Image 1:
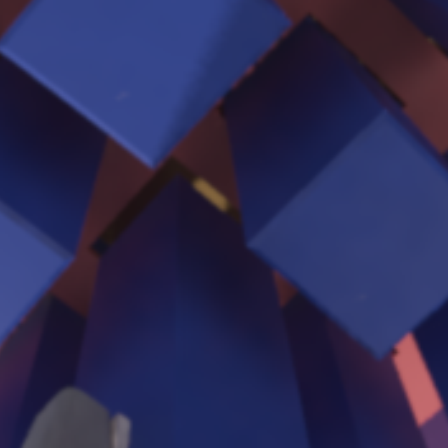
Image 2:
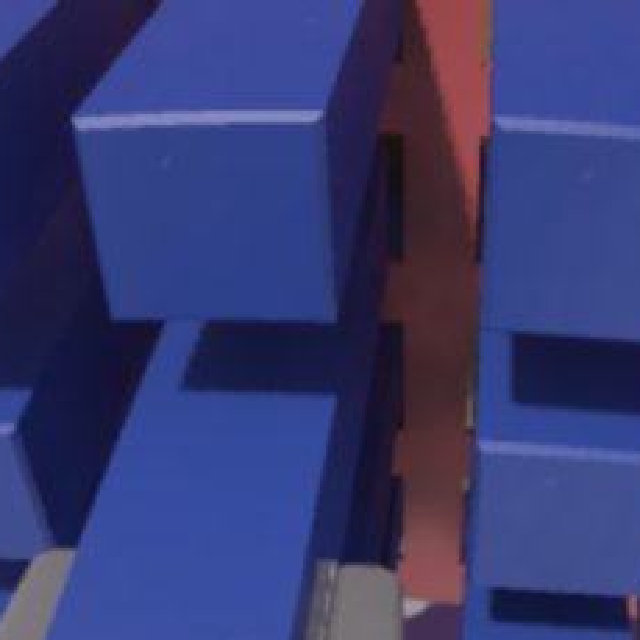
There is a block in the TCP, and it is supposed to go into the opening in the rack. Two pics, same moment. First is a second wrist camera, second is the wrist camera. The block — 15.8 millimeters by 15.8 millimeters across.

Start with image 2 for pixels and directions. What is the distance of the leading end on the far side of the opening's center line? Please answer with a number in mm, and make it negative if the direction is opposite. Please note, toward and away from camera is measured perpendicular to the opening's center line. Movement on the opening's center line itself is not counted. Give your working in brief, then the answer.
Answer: Image 2: leading end at [317, 208], opening at [327, 199]
Image 1: leading end at [183, 251], opening at [178, 242]
Let g be the gap along the axis, d the offset away from image 2's camera, and s the offset to the right in image 2
s ≈ -0.8 mm
In image 2 it looks 1.3 mm out along the axis: 0.49 g + 0.87 d + 0.01 s = 1.3
In image 1 it looks 1.2 mm out along the axis: 0.35 g - 0.51 d - 0.78 s = 1.2
Solving: g = 2.1 mm, d = 0.3 mm
Answer: 0.3
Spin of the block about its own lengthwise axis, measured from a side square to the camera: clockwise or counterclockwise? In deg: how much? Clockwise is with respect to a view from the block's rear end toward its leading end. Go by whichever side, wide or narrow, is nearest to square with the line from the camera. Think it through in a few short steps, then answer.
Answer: Across its leading end, its midline runs from [253, 208] to [383, 210]
Square to the camera, that would run from [254, 192] to [380, 226]
So it's rolled about 17° counterclockwise
Answer: counterclockwise, 17°
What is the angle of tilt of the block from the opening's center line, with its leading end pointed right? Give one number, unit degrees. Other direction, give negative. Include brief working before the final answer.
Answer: Leading end at [317, 208]
50 mm back along its center line: [232, 516]
If it were straight, that would be at [232, 516]
The difference has a component of 0.0 px left
At about 12.62 px/mm, that's 0.0 / 12.62 = 0.0 mm
Its rear end leans asin(0.0 / 50) = 0° that way
Answer: 0
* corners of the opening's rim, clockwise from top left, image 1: [171, 154], [271, 237], [184, 325], [86, 249]
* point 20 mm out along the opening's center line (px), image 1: [177, 302]
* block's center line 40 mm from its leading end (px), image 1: [184, 397]
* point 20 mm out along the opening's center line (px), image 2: [302, 293]
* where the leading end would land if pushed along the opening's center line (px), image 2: [320, 200]
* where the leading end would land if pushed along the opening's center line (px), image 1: [183, 246]
